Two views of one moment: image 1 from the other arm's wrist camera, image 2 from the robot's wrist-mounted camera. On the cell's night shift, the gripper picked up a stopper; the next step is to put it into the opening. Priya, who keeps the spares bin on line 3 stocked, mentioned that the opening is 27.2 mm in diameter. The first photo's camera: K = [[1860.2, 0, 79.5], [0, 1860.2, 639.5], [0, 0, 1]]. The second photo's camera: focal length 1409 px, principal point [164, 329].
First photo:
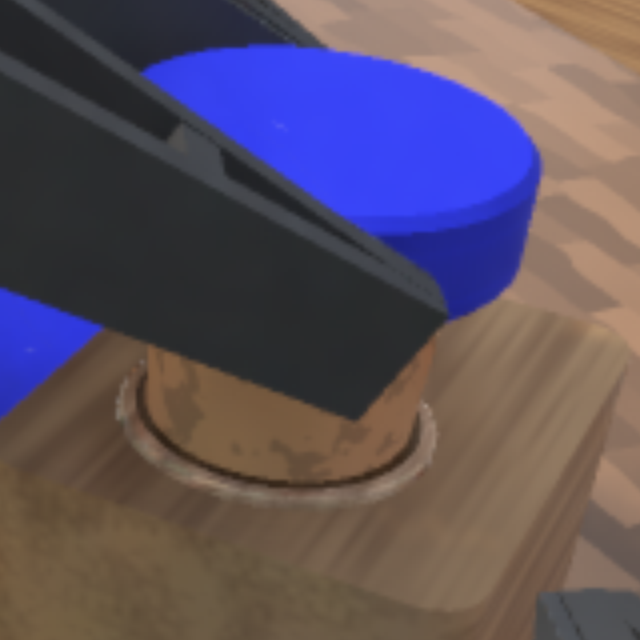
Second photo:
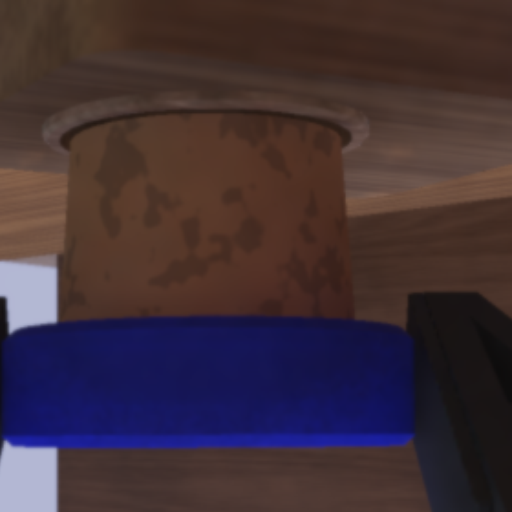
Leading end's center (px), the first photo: [278, 408]
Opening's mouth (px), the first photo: [278, 409]
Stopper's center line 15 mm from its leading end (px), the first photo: [301, 263]
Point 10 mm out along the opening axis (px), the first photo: [293, 315]
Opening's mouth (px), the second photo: [205, 142]
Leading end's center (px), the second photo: [205, 143]
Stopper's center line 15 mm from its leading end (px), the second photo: [206, 303]
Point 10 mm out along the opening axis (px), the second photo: [206, 248]
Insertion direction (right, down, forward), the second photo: [-0.01, -1.00, 0.08]
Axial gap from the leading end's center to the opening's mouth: 0 mm
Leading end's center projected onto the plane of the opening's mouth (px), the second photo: [205, 142]
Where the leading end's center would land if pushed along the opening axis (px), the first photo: [278, 409]
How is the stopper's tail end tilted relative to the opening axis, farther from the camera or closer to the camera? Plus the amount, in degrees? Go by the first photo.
0°
